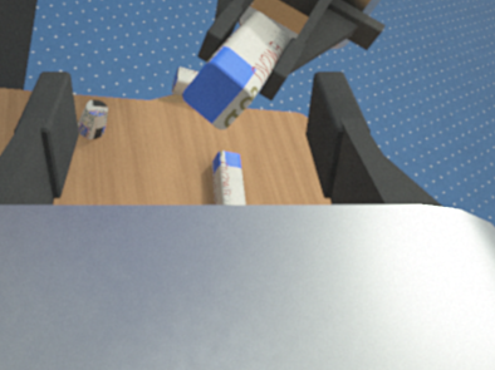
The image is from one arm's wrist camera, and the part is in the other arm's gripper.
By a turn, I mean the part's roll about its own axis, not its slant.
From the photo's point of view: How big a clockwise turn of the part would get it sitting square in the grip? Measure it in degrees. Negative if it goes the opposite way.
-10.3
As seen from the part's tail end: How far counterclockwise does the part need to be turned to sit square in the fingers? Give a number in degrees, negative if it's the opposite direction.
-10.3
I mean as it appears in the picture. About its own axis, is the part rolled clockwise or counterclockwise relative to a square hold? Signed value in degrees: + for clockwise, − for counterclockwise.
10.3
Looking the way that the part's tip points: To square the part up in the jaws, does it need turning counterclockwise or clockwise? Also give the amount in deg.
10.3° clockwise
